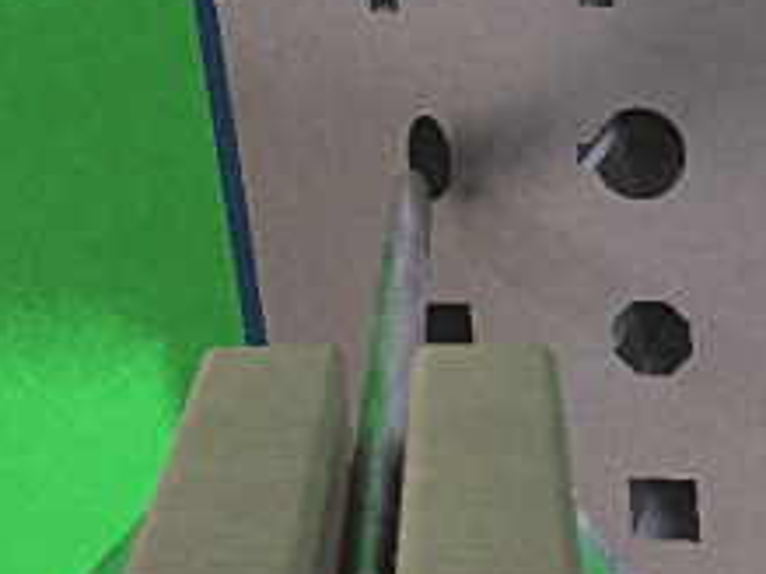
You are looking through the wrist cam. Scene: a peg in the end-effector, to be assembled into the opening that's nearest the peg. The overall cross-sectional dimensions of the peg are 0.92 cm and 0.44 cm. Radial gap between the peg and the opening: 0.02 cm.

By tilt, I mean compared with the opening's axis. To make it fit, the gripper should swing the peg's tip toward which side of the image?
Right

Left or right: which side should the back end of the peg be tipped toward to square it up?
Left

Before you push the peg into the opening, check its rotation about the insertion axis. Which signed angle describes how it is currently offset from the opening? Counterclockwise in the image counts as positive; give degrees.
-5.9°

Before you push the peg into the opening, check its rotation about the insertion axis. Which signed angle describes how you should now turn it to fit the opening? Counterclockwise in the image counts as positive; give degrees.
+5.9°

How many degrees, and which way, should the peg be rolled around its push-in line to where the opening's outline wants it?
5.9° counterclockwise.

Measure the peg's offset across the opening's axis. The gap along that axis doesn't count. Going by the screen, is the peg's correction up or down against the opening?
The correction is up on the screen.
